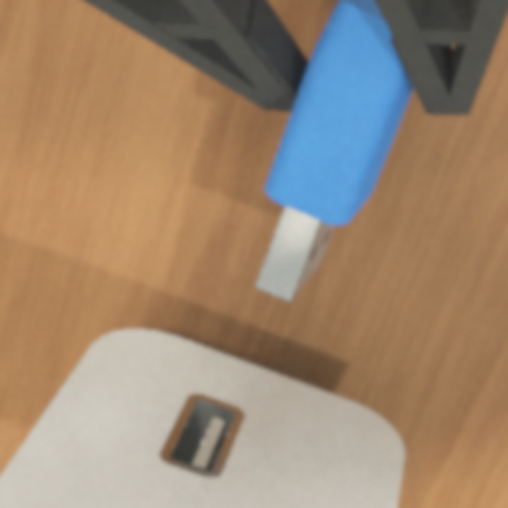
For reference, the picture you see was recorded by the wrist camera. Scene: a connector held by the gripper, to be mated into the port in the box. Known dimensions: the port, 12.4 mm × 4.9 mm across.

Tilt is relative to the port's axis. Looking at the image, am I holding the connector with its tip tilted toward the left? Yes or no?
No
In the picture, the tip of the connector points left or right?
right
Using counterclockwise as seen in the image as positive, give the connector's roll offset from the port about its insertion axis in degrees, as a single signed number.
-8
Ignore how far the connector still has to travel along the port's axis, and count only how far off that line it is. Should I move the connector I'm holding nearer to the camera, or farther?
I should move it nearer.
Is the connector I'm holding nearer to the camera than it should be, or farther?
It's farther than it should be.
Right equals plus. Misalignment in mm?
0.9 mm
